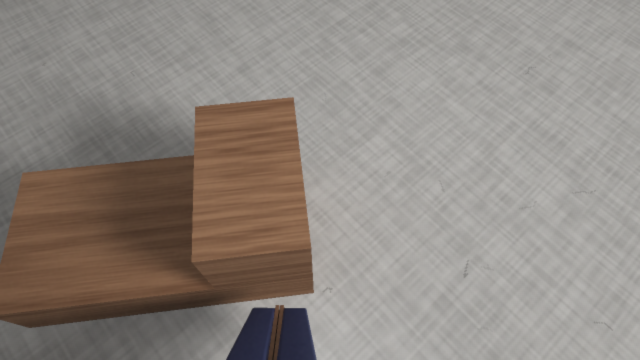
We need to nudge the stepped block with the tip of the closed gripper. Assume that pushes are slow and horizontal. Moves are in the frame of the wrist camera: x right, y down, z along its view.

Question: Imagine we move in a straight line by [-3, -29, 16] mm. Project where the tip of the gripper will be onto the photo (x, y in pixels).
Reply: [273, 201]

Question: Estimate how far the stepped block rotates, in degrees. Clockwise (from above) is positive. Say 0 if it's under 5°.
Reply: -26
